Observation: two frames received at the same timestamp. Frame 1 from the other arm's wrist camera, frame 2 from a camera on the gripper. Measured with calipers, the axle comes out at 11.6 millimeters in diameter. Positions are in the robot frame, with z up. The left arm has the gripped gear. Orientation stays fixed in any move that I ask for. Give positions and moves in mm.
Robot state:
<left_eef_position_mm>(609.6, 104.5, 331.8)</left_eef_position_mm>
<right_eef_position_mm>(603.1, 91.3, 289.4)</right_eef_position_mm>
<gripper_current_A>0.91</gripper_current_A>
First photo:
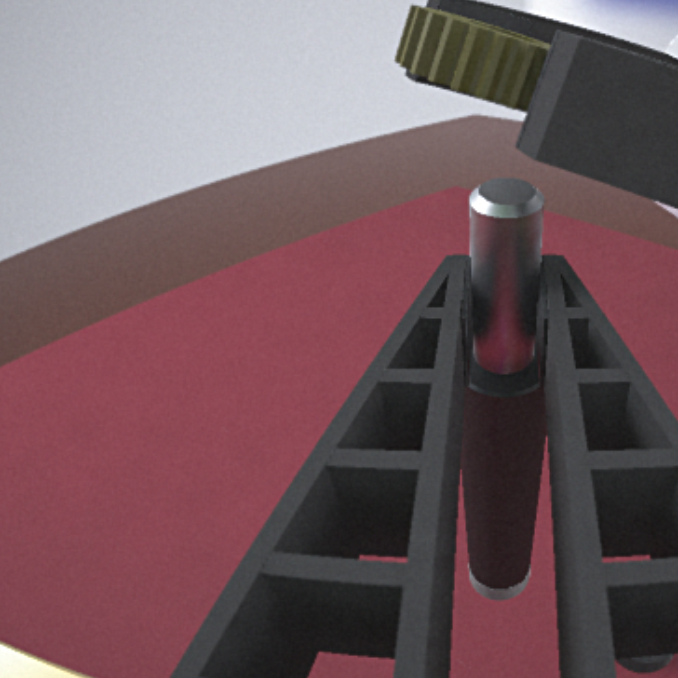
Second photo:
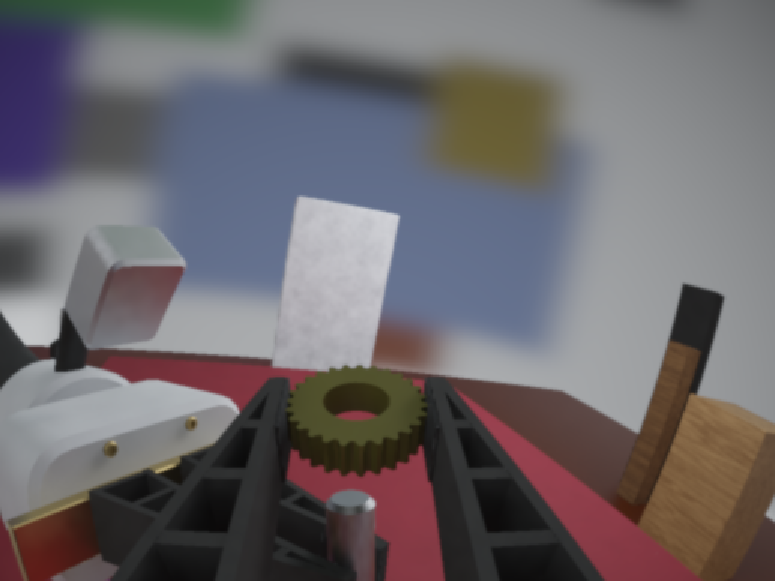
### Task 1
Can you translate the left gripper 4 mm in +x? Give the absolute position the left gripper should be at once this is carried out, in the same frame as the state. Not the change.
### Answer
(613.6, 104.5, 331.8)
